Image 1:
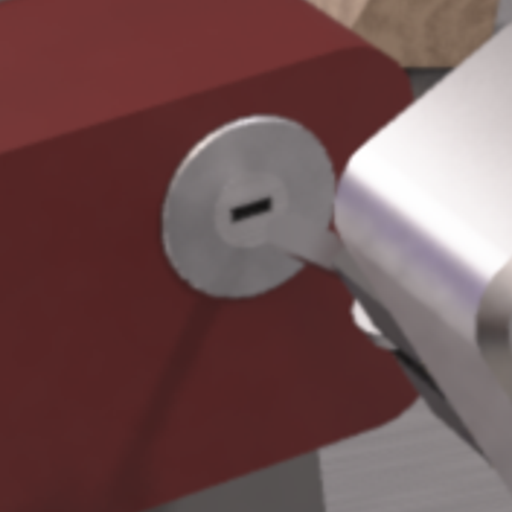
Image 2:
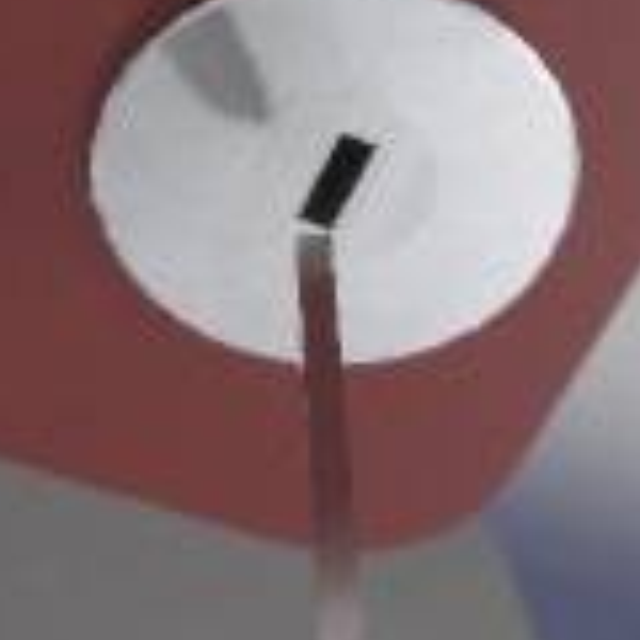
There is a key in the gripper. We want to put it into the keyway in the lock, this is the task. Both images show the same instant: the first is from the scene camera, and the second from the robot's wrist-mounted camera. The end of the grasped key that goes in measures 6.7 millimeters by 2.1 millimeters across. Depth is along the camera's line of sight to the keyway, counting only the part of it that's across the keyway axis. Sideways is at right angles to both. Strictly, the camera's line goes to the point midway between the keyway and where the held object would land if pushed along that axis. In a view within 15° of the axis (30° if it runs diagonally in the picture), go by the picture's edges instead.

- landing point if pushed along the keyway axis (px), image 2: (314, 191)
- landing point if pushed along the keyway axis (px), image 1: (259, 212)
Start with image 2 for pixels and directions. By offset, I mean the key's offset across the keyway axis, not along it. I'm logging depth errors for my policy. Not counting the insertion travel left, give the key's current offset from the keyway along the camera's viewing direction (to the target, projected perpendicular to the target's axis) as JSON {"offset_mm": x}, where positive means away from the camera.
{"offset_mm": 0.8}
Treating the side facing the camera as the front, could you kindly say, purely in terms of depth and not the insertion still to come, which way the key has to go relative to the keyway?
Toward the front
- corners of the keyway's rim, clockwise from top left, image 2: (341, 131), (378, 144), (331, 230), (295, 218)
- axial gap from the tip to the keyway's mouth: 5.2 mm
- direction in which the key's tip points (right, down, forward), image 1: [-0.51, -0.30, 0.81]
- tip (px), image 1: (274, 225)
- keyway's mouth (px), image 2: (336, 181)
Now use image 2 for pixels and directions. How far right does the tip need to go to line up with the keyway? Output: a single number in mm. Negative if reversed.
1.4
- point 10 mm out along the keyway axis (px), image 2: (335, 288)
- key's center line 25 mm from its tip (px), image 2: (338, 613)
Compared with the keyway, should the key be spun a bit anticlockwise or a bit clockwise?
clockwise
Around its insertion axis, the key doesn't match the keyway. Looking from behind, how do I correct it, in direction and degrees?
Clockwise by 25°
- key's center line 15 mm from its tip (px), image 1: (325, 248)
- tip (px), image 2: (313, 246)
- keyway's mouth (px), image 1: (251, 209)
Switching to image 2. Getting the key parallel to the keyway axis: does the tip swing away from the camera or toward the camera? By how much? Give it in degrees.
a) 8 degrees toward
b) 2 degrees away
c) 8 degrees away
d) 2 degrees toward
c
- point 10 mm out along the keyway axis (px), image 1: (280, 233)
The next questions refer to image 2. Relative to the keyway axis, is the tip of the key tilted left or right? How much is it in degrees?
left, 4 degrees
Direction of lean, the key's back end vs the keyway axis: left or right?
right
